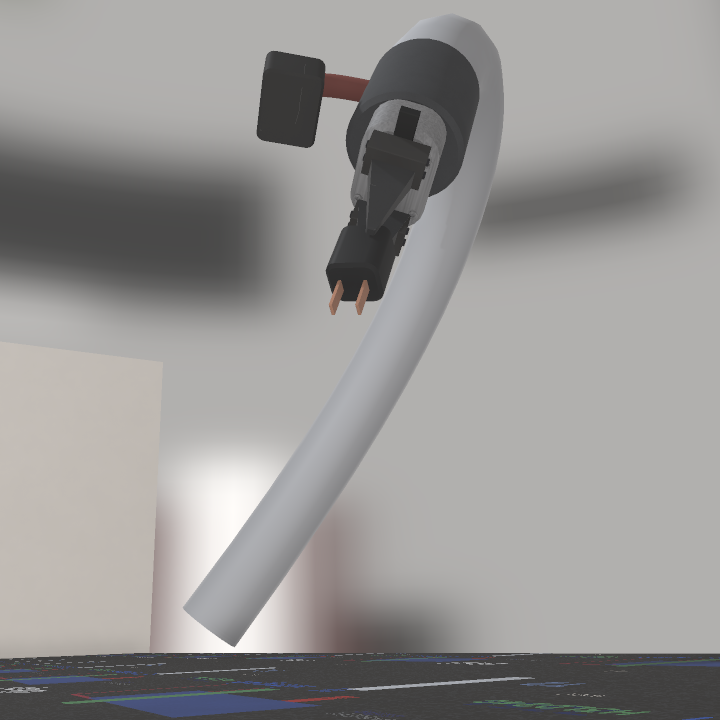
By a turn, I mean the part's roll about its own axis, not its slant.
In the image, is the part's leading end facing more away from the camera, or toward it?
Toward
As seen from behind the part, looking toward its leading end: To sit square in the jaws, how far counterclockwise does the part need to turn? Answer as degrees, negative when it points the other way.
23.0
